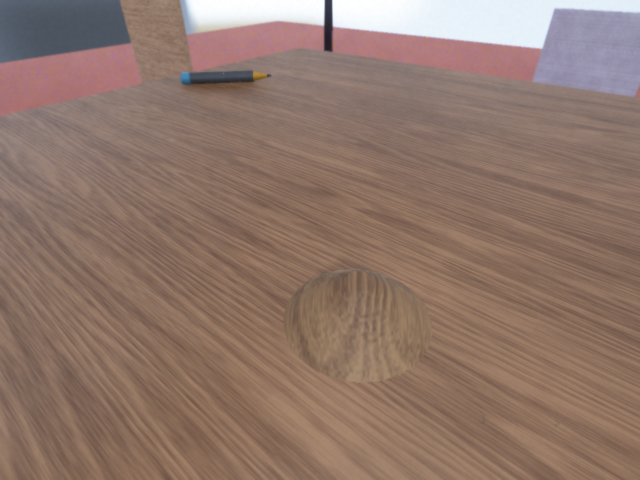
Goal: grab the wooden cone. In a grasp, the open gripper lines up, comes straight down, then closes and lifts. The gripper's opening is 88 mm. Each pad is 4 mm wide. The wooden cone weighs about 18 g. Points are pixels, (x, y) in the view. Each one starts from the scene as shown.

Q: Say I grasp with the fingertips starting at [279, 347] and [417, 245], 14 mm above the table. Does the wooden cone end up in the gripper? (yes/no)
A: no

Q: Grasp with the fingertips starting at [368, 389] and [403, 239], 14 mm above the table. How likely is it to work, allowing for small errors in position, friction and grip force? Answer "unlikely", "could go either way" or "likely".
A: unlikely
